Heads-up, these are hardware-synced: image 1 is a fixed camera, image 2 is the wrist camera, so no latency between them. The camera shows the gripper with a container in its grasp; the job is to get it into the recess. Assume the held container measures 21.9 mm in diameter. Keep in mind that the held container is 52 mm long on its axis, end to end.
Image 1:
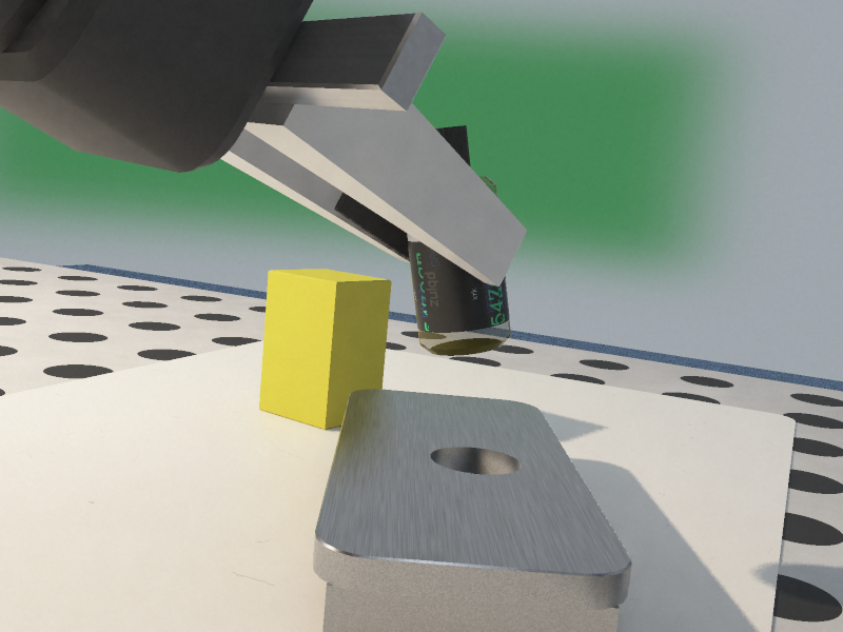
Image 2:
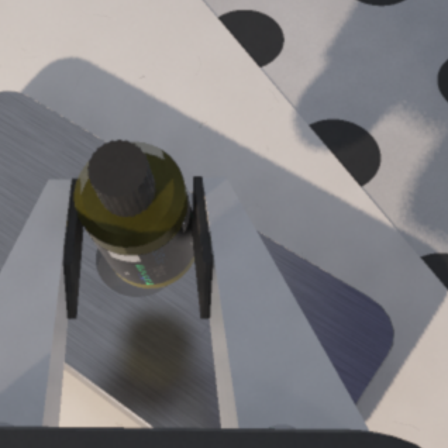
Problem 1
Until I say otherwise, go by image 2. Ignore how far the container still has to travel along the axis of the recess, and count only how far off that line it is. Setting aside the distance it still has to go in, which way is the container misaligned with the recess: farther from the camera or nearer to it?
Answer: Nearer
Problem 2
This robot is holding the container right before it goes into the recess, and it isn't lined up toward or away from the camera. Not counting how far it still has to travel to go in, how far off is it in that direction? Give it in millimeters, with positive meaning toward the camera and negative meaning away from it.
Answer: +11.8 mm
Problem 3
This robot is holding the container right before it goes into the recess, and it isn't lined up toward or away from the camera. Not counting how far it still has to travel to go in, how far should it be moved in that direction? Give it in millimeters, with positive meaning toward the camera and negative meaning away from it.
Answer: -11.8 mm
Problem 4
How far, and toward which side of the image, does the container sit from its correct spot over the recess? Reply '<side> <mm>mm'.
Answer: right 4.1mm
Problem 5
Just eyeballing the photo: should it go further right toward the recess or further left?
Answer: It should go further left.
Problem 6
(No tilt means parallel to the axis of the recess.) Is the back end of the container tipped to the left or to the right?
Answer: left
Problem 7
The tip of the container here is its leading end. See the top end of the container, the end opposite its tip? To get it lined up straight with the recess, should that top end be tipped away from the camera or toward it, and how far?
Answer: Away from the camera, 10.3 degrees.
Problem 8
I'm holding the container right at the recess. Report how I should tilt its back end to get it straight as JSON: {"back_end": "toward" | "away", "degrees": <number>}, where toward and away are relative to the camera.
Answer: {"back_end": "away", "degrees": 10.3}
